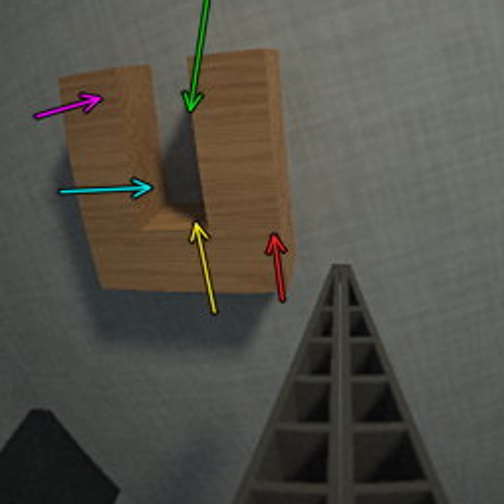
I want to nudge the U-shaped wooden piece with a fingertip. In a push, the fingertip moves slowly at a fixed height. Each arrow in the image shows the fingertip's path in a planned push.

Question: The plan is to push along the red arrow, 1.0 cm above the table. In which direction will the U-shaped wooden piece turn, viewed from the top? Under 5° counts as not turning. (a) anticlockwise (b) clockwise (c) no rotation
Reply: a
